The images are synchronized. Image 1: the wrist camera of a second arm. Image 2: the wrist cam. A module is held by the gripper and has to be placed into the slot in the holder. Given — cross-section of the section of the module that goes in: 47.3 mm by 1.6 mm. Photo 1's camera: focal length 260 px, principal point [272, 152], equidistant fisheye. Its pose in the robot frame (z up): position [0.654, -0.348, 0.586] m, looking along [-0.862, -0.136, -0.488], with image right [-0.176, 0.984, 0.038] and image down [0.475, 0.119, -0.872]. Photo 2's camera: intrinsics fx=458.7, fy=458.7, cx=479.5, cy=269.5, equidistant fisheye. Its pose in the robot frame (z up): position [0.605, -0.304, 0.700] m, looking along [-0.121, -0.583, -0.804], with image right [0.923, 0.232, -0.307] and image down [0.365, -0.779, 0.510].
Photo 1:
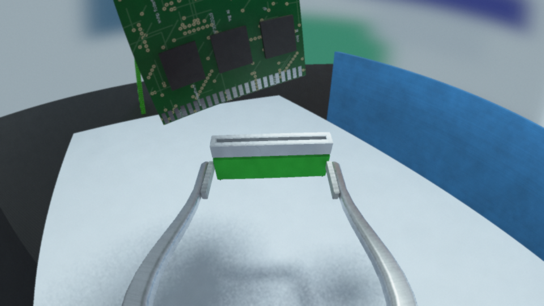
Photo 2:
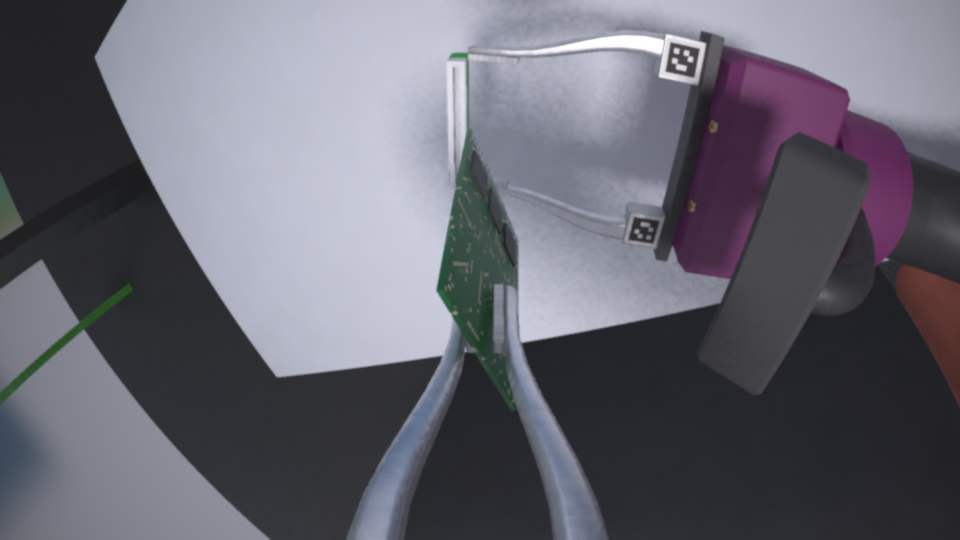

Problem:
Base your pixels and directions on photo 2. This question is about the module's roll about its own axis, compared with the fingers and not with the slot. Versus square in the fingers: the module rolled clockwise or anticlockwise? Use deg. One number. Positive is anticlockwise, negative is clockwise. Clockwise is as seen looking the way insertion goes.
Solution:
21

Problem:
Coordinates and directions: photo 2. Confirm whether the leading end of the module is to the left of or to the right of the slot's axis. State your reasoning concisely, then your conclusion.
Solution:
Leading end at [494, 188], slot at [456, 127]
Gap along the axis ≈ 31.3 mm
Pushed straight in, it lands at [494, 155]
Its miss has a component of 41.1 px to the right
Scale that way ≈ 2.55 px/mm
Offset = 41.1 / 2.55 = 16.1 mm
Answer: right

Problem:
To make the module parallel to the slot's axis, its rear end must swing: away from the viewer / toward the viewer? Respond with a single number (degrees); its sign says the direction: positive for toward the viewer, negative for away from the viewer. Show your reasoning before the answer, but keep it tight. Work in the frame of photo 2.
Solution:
Leading end at [494, 188]
50 mm back along its center line: [487, 297]
If it were straight, that would be at [494, 276]
The difference has a component of 22.4 px away from the viewer
At about 3.21 px/mm, that's 22.4 / 3.21 = 7.0 mm
Its rear end leans asin(7.0 / 50) = 8° that way, so its leading end points toward the viewer
Answer: 8

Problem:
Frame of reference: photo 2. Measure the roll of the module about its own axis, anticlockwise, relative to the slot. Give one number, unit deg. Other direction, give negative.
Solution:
20

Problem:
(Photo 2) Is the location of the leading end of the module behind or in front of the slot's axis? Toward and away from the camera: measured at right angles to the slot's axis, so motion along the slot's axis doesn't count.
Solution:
behind

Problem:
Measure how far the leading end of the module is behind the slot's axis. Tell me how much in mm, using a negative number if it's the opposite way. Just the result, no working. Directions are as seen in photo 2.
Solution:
10.0
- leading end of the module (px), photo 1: [236, 96]
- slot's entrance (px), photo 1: [271, 138]
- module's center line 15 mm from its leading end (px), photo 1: [225, 52]
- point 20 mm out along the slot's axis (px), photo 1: [272, 99]
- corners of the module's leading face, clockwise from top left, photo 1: [164, 122], [302, 74], [304, 76], [165, 125]
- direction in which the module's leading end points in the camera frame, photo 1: [0.13, 0.71, 0.69]
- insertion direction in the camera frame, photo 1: [-0.01, 0.70, 0.71]
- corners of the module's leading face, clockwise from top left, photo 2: [467, 130], [472, 129], [518, 239], [513, 240]
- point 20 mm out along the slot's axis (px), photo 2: [452, 144]
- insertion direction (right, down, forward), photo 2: [0.03, -0.58, 0.82]
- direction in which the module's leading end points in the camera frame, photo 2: [0.06, -0.68, 0.73]
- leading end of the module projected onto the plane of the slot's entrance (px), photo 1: [243, 165]
